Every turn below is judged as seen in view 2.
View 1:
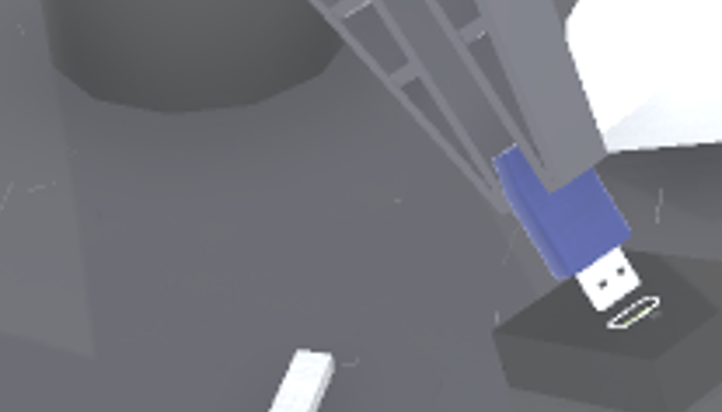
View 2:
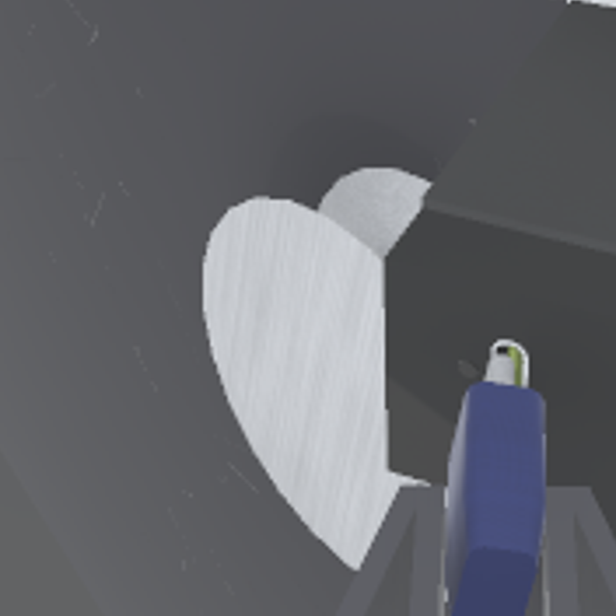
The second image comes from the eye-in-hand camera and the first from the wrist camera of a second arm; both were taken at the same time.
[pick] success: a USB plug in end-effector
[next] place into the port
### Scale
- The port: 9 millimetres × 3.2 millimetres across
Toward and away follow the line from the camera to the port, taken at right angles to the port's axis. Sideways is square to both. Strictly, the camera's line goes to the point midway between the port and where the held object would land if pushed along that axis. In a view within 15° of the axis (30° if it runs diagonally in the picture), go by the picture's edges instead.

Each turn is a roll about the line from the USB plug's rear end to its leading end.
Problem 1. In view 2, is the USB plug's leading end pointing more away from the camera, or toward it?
Away

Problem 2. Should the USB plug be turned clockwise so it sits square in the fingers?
No

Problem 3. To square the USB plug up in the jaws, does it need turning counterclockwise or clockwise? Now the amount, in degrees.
Counterclockwise, 11°
